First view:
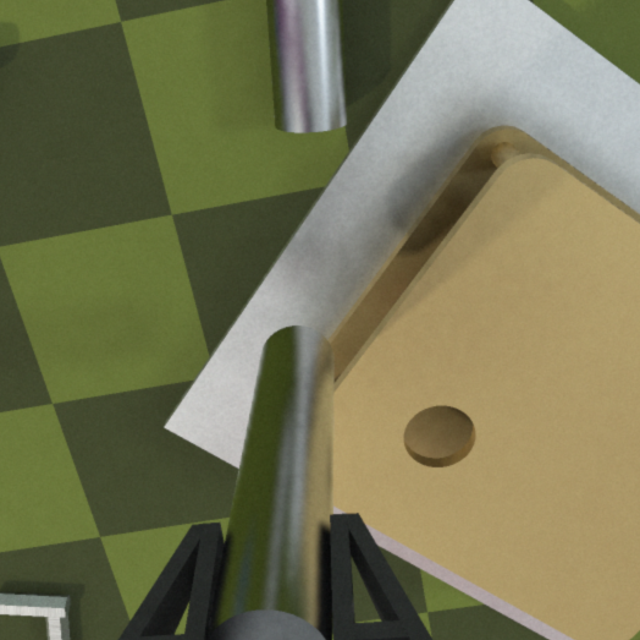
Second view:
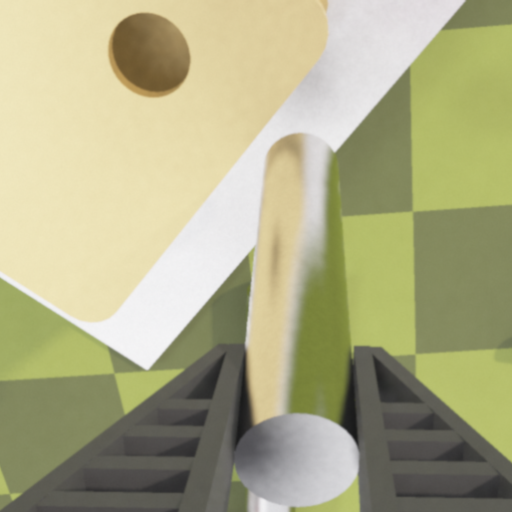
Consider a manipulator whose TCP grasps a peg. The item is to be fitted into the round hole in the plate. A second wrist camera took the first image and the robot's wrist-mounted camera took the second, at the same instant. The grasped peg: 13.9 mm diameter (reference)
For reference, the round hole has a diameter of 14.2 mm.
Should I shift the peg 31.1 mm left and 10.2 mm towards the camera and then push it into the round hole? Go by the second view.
Yes. It's already straight, so go ahead.
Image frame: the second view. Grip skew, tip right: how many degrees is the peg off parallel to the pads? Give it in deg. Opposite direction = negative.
-1
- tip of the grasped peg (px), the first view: (297, 359)
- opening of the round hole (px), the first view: (439, 437)
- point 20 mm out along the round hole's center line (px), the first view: (453, 495)
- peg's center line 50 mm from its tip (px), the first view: (282, 506)
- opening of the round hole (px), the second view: (149, 56)
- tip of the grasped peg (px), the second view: (300, 169)
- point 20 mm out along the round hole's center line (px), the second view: (127, 89)
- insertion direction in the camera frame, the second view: [0.01, -0.57, 0.82]
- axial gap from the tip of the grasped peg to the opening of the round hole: 0.5 mm
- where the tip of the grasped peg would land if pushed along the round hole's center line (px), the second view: (300, 168)
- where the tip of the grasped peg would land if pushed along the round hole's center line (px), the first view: (297, 358)
